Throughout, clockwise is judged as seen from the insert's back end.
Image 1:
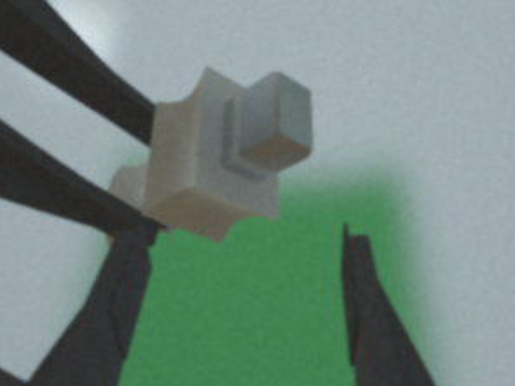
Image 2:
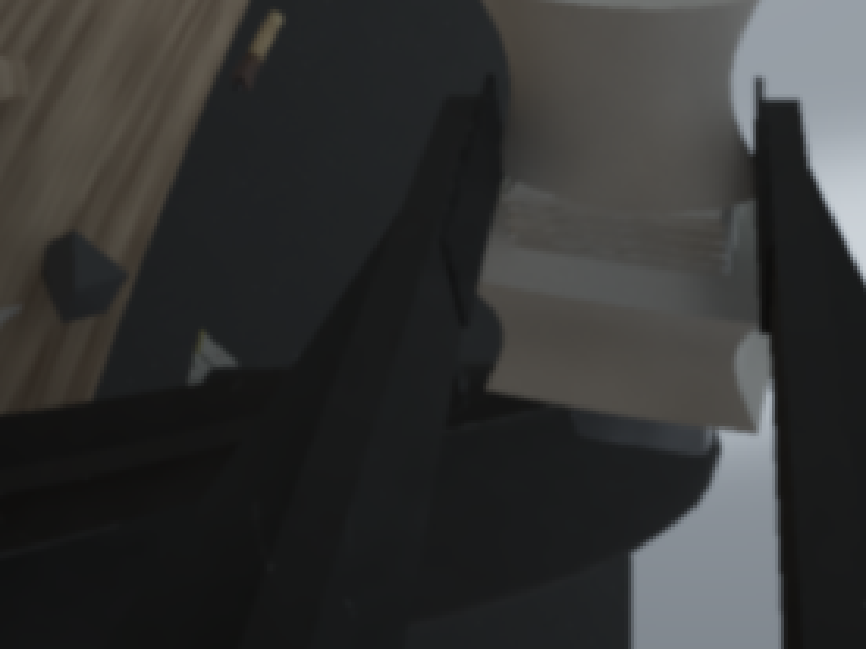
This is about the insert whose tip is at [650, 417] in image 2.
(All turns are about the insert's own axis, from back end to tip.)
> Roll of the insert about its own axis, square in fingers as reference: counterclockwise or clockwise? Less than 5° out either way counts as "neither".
clockwise
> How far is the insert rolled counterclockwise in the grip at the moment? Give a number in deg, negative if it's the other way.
-10
